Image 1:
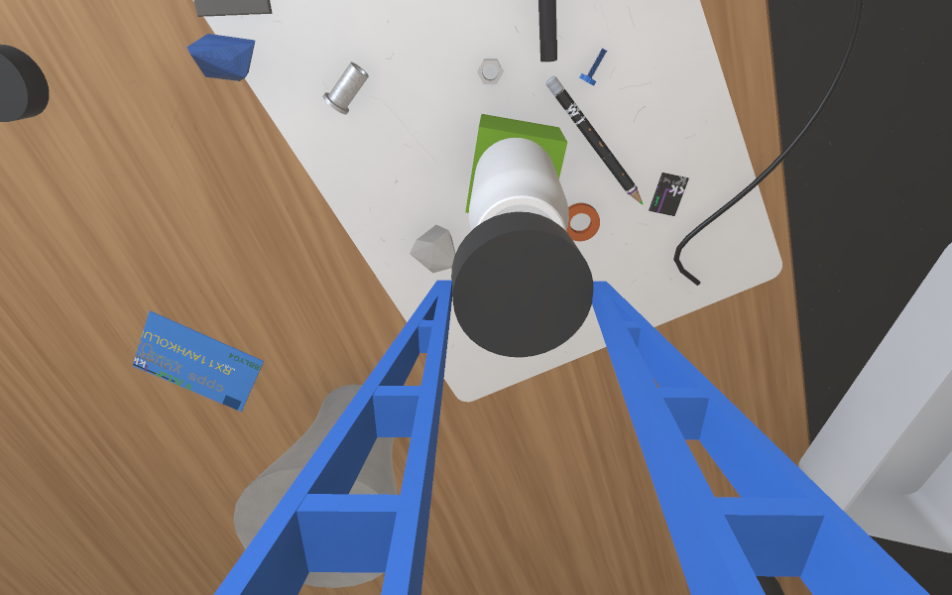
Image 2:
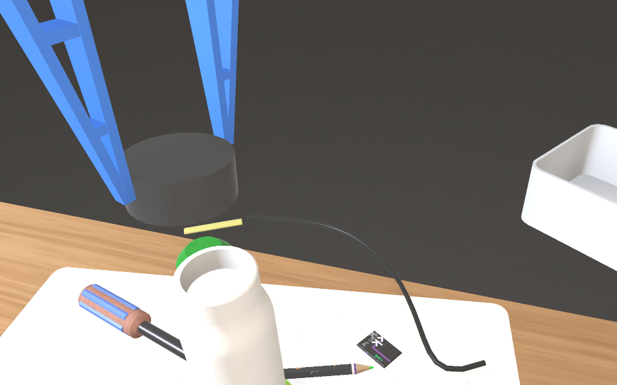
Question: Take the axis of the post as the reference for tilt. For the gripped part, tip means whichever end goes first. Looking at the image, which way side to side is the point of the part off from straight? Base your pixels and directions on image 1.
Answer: Left
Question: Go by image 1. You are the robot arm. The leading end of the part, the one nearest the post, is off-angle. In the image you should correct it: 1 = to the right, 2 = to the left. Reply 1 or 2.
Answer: 1
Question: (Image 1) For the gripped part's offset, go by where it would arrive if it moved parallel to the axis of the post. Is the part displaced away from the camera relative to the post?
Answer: No
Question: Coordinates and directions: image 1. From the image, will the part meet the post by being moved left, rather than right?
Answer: No
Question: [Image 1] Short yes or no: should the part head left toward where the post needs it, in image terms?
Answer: No
